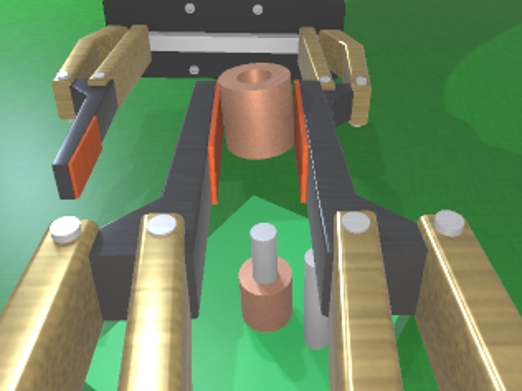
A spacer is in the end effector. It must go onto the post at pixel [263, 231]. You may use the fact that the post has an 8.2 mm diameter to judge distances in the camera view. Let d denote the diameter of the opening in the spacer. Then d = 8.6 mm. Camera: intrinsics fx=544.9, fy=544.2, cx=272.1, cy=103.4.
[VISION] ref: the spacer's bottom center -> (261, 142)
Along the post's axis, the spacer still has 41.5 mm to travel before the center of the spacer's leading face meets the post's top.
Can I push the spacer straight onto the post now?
No. Swing the spacer's top 3 degrees to the right and 5 degrees nearer to the camera, pivoting on its bottom. Shift the spacer 0.1 cm to the left and 1.1 cm further from the camera. Then guide it straight on.

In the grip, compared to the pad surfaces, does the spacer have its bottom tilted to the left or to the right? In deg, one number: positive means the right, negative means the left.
5

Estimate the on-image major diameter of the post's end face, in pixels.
26

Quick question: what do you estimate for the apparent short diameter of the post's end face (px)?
18

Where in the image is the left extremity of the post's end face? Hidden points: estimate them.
(250, 232)

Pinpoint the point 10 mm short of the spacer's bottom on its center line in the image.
(257, 107)

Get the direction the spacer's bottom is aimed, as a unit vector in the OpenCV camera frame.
[0.08, 0.90, 0.43]

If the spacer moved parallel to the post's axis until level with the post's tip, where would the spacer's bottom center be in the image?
(266, 257)

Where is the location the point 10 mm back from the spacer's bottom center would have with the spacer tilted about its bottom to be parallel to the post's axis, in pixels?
(259, 108)

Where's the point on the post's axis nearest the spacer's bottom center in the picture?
(258, 119)

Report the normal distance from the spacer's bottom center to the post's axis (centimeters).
1.1
